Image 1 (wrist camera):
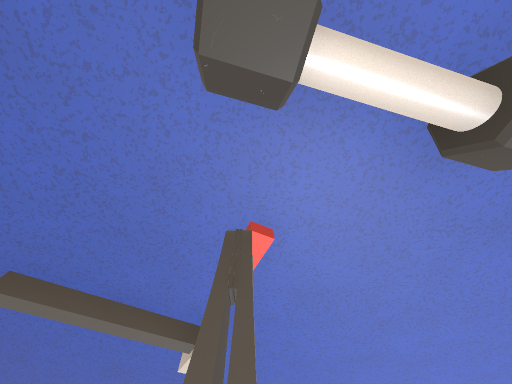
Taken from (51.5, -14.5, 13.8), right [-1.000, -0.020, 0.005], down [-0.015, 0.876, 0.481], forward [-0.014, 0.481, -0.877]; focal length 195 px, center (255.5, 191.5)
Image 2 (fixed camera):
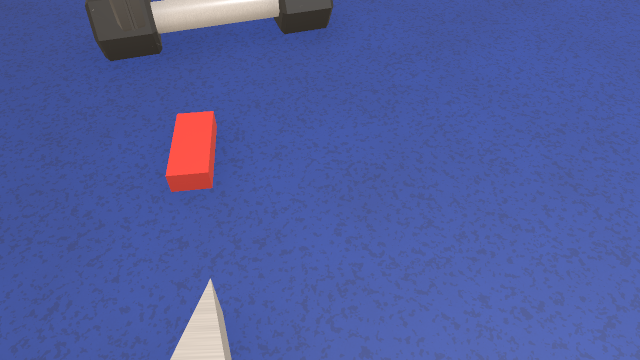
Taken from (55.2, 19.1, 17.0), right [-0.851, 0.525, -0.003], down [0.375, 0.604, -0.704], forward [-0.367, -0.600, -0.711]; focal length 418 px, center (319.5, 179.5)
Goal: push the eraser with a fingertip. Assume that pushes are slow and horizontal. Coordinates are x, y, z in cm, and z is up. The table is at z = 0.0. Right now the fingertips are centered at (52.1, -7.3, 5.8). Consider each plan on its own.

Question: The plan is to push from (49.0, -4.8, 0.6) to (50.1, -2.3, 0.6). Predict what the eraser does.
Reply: It slides, and turns clockwise by about 5° (seen from above).

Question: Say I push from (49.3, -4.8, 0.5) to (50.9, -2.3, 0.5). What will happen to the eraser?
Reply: It slides along with almost no turn.

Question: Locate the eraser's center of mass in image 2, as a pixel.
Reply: (193, 148)

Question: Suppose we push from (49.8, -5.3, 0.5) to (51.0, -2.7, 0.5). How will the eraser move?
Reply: It slides along with almost no turn.

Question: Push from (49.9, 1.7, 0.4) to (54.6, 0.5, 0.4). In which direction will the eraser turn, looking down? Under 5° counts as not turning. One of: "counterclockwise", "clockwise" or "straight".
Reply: clockwise

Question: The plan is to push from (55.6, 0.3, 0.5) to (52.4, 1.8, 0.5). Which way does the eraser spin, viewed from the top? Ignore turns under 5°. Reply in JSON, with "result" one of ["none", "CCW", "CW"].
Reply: {"result": "CCW"}

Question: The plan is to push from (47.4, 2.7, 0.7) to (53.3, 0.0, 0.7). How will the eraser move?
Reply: It slides, and turns clockwise by about 45° (seen from above).

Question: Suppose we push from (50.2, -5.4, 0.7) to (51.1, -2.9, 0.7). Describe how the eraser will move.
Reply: It slides along with almost no turn.

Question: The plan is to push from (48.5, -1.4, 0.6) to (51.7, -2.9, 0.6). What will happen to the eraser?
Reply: It slides, and turns counterclockwise by about 40° (seen from above).

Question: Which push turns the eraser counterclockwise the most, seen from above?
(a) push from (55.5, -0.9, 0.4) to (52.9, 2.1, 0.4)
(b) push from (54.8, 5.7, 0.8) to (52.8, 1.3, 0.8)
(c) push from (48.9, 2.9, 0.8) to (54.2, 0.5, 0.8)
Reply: (a)
